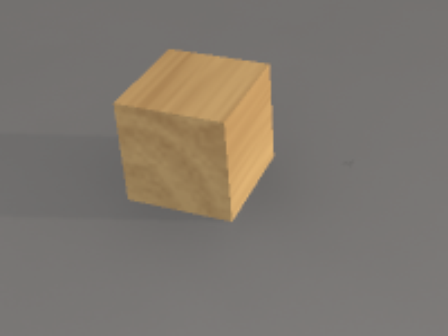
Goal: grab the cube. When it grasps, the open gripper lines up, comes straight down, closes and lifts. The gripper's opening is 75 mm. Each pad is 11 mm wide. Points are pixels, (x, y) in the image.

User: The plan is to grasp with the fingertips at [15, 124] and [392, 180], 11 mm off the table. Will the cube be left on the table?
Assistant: No.
